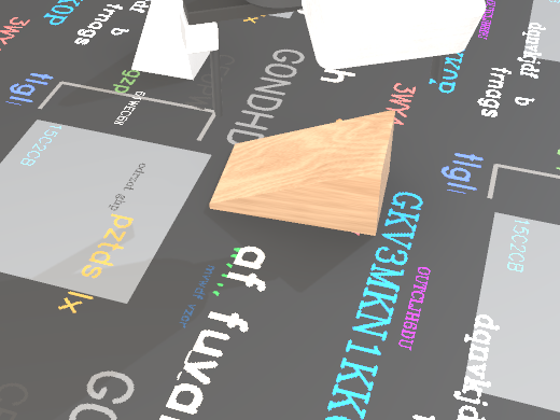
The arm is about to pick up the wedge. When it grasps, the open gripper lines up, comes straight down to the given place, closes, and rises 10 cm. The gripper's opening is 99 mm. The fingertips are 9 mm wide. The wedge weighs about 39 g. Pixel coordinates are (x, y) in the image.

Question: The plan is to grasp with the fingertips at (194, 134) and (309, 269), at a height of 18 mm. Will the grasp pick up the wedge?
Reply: No
